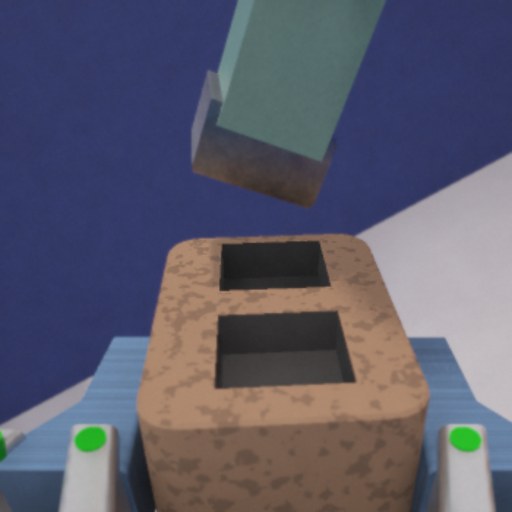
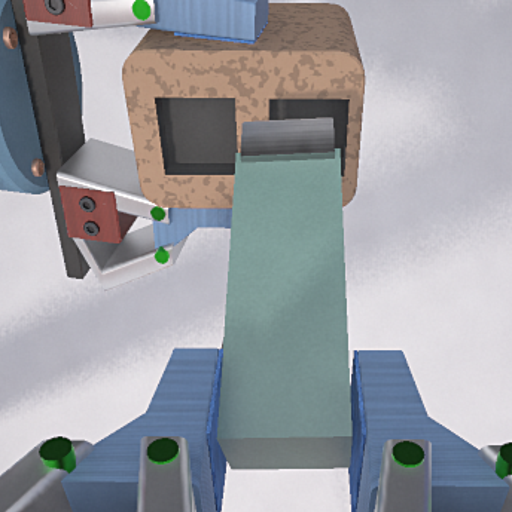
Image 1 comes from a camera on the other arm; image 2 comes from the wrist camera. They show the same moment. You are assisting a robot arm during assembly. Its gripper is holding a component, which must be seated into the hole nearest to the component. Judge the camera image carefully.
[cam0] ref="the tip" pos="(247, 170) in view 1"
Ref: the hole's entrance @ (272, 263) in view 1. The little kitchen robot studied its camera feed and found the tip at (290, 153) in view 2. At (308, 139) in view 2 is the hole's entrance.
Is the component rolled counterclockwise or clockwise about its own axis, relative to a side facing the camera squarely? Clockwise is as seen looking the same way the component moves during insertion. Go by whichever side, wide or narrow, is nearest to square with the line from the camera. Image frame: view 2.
Counterclockwise
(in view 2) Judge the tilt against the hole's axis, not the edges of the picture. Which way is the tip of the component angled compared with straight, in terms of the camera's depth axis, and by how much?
Toward the camera, 21°
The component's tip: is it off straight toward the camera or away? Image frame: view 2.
Toward, by 21°.
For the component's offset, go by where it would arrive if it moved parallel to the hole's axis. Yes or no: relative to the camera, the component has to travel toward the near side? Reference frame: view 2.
No
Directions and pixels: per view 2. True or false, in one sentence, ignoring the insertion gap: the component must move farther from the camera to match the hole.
True, it must move farther from the camera.
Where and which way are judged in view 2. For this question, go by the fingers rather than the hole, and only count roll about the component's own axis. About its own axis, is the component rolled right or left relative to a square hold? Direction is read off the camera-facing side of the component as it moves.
Left
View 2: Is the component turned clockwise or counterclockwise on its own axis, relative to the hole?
Counterclockwise
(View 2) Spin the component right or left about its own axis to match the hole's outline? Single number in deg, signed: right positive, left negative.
+4
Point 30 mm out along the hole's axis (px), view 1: (269, 97)
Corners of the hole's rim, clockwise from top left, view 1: (221, 243), (319, 240), (331, 286), (219, 291)
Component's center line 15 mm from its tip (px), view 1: (278, 79)
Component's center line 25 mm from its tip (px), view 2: (289, 237)
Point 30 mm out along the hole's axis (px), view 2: (309, 189)
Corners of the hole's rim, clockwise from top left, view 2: (268, 98), (349, 99), (344, 176), (270, 175)
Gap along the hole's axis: 19.5 mm
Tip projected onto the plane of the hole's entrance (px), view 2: (291, 123)
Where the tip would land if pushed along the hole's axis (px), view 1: (252, 275)
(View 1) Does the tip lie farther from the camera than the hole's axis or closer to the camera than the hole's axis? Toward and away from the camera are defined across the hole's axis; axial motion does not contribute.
Closer
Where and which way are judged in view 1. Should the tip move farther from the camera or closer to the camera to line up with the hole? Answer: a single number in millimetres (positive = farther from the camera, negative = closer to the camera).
+4.4
